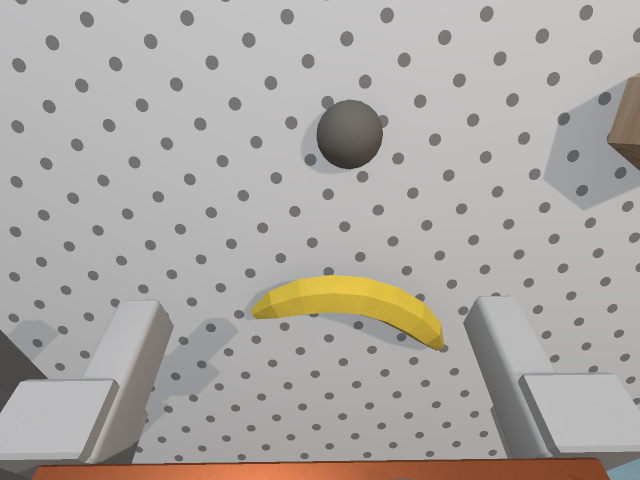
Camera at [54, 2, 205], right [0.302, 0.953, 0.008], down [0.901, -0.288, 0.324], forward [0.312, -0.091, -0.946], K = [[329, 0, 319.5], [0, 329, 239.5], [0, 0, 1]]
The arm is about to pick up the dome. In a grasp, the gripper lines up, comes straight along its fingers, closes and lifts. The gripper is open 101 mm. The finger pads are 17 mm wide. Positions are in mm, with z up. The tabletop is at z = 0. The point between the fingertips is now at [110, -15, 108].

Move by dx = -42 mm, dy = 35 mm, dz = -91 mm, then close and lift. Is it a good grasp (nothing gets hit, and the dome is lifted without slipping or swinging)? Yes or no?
No

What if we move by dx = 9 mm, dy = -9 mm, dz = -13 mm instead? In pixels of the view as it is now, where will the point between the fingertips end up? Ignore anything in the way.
[302, 319]

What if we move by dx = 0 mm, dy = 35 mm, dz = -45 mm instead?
[390, 239]

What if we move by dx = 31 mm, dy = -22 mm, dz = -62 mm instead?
[297, 309]

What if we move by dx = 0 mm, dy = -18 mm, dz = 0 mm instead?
[268, 325]

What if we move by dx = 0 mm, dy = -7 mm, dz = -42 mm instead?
[304, 266]

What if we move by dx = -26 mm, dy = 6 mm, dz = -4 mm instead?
[312, 232]

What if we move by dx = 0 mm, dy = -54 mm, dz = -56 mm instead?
[217, 281]
